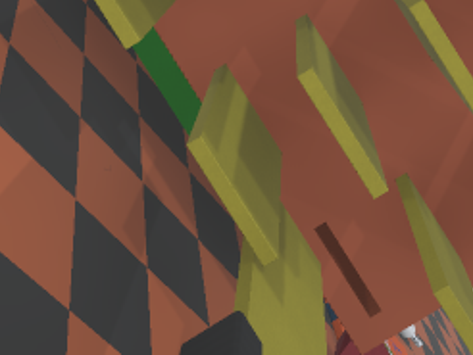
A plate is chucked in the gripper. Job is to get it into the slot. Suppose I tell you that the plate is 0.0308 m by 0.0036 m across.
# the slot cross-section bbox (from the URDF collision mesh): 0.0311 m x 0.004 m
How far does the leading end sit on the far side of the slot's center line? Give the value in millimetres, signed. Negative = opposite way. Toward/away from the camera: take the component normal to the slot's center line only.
-19.9

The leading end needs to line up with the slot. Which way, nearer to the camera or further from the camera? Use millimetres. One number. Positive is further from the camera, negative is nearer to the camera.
19.9

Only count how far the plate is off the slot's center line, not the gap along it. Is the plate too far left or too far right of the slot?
left
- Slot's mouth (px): (347, 269)
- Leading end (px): (285, 220)
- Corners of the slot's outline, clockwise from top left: (313, 228), (325, 221), (381, 310), (370, 318)
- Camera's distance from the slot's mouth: 24.5 cm
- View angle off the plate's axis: 26°
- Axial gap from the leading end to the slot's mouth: 8.9 mm
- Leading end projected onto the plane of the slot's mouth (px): (286, 206)
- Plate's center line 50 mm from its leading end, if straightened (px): (284, 331)
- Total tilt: 0°
